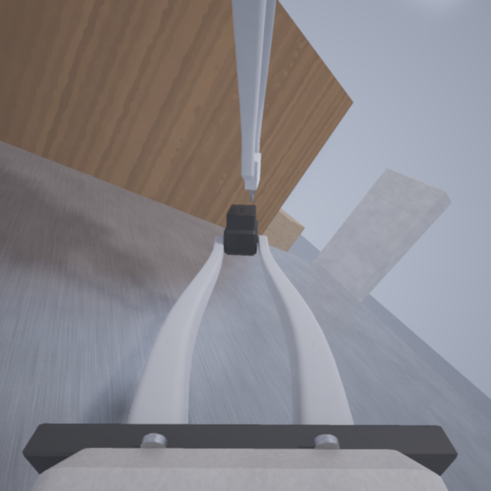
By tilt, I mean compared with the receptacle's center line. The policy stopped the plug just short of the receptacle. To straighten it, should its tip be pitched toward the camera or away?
Its tip should be pitched toward the camera.
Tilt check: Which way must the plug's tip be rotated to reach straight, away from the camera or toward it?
The tip must be rotated 12° toward the camera.
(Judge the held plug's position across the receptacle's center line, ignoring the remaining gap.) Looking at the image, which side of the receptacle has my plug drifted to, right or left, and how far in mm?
Right, 5 mm
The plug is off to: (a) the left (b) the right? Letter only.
b
